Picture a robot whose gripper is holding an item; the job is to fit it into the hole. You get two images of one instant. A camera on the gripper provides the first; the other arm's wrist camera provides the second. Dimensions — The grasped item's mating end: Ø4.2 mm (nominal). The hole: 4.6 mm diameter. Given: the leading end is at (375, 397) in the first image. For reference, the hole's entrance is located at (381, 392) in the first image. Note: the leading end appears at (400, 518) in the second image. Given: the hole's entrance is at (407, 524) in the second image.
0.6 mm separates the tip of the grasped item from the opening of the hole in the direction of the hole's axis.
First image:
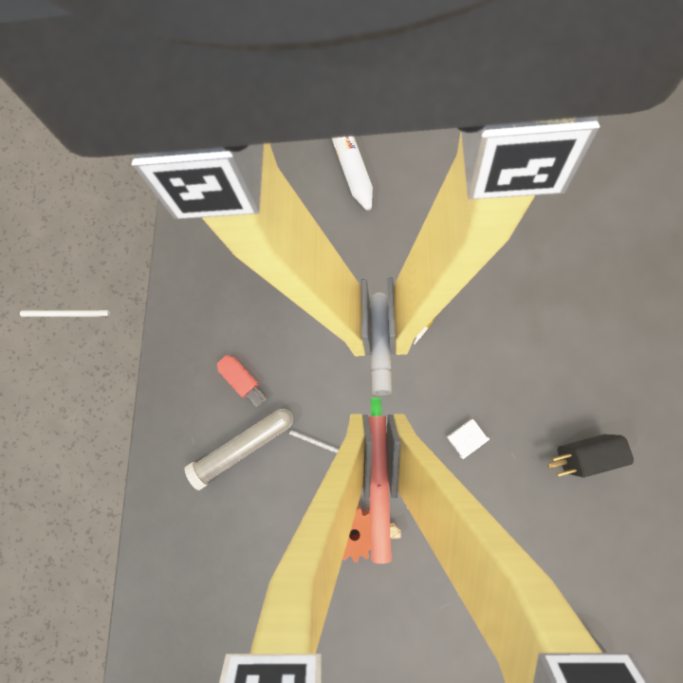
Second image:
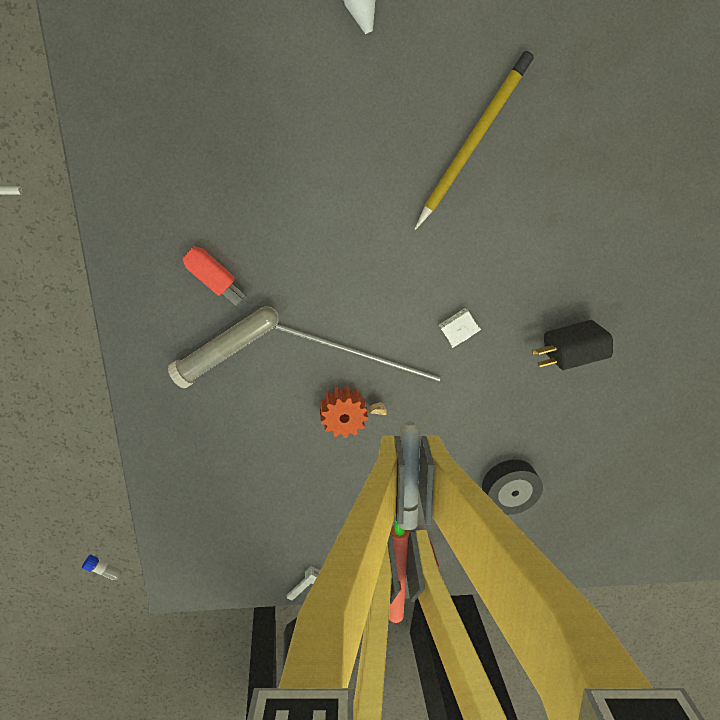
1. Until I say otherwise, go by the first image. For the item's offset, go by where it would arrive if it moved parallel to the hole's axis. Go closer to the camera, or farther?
Closer.
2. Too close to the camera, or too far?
Too far.
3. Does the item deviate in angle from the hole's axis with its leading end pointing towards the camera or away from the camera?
towards
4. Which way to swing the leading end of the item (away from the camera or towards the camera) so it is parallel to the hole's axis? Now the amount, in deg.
14 deg away
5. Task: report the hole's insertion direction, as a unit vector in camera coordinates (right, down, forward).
[0.00, -0.93, 0.36]
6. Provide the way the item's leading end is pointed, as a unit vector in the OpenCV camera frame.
[-0.02, -0.99, 0.14]
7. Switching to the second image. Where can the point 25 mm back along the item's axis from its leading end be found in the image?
(398, 561)
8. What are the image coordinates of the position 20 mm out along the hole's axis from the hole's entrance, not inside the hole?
(406, 568)
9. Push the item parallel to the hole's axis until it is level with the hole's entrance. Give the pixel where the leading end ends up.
(400, 517)
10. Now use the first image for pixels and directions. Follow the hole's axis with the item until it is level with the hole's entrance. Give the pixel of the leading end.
(375, 396)
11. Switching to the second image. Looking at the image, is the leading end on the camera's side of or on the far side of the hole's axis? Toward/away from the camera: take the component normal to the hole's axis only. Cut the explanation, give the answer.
far side
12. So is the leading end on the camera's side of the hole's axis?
no
